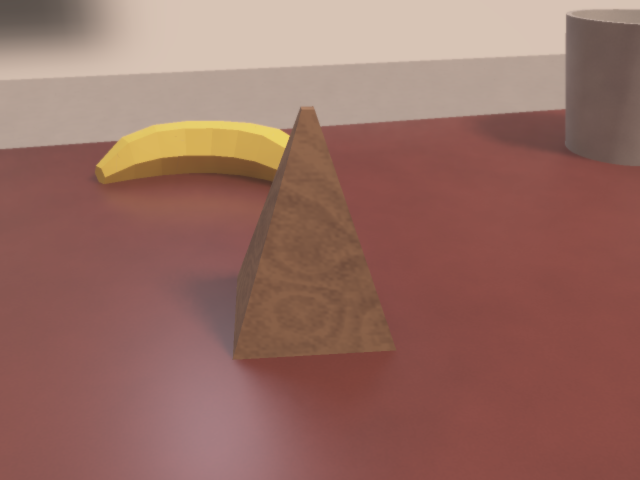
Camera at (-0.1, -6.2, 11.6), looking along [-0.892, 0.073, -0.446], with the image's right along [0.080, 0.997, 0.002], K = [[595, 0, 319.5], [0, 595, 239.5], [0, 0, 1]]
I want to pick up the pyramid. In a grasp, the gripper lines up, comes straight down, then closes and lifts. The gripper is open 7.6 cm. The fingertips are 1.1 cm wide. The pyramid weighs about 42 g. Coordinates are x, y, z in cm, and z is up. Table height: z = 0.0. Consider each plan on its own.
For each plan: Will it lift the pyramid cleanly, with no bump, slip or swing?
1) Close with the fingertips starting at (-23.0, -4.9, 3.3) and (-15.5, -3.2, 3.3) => Yes.
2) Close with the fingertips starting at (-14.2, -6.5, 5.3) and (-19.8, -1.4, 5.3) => No.
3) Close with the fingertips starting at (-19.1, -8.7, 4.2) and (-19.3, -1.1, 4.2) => Yes.
